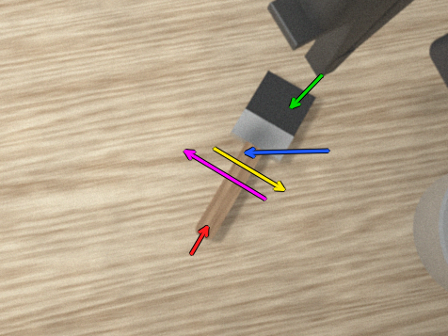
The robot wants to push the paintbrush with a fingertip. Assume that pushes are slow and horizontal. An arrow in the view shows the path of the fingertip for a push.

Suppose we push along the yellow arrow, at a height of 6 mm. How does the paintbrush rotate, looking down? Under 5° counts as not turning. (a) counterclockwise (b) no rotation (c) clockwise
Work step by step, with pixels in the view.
The push goes from (214, 148) to (283, 189).
In the view, it goes mostly right.
The center of mass is at (256, 142).
The push's line passes below the center of mass.
Pushing right, below the center of mass, turns it counterclockwise.
Answer: a
